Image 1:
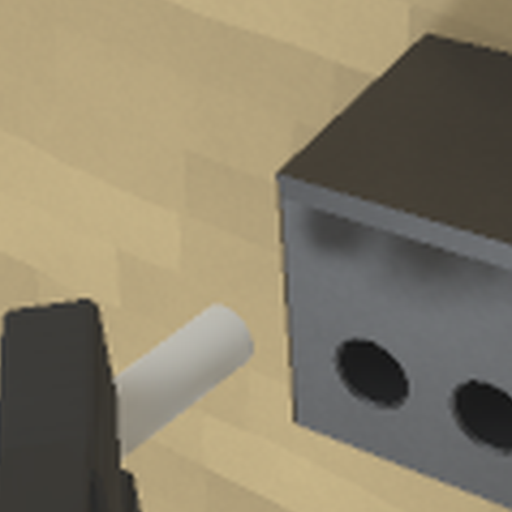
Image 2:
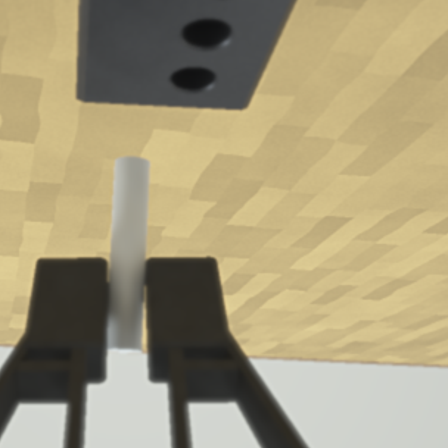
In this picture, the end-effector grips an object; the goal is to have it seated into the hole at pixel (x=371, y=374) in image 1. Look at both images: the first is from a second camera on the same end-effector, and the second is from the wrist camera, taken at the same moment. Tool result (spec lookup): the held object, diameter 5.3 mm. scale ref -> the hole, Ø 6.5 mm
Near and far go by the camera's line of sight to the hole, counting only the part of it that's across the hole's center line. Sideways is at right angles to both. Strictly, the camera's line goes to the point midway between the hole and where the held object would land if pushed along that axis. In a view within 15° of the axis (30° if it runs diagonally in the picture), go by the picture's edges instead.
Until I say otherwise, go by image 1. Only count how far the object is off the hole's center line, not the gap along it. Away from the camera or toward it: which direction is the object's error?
Toward the camera.
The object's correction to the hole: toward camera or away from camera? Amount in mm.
Away from camera, 2.5 mm.
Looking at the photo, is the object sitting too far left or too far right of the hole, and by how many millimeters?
Too far left, 10.8 mm
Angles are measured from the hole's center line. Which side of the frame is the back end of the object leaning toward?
Left
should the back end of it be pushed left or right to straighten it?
right
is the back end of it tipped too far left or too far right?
left
